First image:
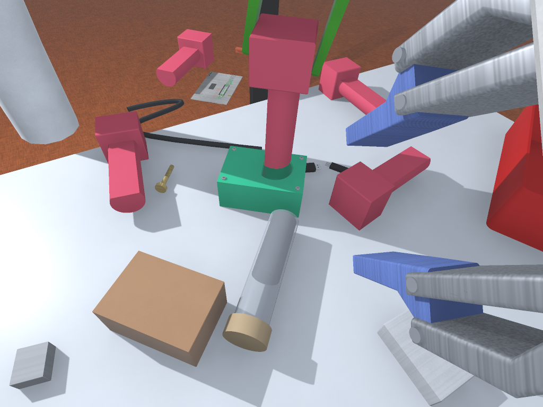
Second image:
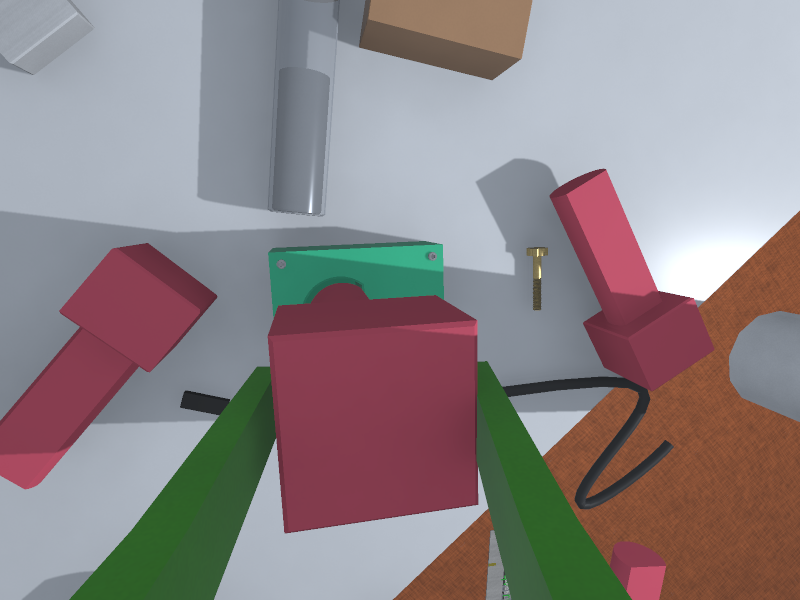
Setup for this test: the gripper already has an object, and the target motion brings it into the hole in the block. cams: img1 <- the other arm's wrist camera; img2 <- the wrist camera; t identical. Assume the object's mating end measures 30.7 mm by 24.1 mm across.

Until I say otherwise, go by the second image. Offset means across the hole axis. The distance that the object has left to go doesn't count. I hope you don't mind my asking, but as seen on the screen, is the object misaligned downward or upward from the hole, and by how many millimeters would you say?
Upward, 2.0 mm
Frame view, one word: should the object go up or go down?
down
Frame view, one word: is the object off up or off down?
up
